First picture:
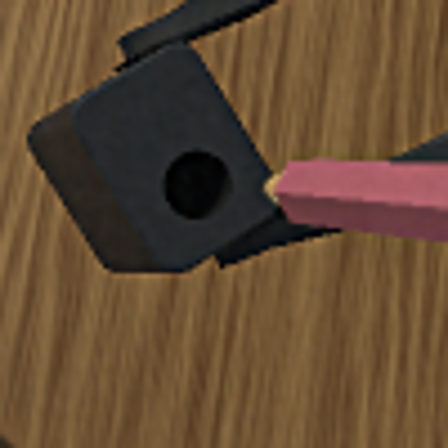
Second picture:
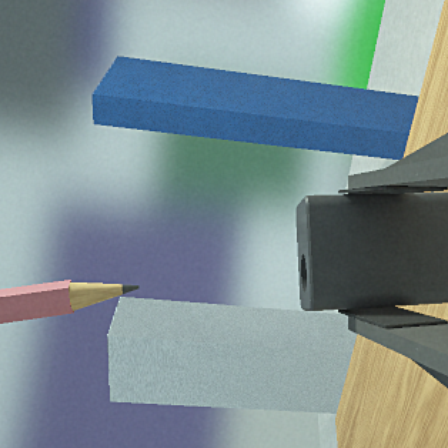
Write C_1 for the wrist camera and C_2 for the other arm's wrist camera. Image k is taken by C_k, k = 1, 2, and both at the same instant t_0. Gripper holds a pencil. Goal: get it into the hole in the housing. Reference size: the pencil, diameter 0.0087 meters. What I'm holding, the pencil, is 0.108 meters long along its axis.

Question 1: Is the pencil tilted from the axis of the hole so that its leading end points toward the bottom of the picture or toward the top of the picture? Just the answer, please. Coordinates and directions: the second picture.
Up
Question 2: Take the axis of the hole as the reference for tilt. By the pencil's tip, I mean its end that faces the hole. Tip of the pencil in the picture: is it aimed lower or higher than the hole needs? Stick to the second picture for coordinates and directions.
higher
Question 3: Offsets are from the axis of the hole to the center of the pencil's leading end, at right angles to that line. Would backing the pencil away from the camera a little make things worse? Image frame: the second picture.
Yes
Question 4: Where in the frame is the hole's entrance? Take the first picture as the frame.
(198, 185)
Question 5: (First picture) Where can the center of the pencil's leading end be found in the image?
(264, 187)
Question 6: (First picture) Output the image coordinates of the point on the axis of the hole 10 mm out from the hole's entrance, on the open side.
(212, 182)
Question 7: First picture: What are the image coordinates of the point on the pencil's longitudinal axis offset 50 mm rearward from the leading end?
(410, 199)
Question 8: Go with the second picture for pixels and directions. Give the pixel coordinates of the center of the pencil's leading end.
(139, 287)
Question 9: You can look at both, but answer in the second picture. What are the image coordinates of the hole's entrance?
(303, 273)
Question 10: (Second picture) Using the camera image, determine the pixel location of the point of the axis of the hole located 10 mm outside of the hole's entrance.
(267, 275)
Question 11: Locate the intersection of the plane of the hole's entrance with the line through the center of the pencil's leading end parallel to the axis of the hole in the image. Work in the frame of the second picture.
(303, 278)
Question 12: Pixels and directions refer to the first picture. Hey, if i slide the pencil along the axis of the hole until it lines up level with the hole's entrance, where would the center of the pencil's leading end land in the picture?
(195, 198)
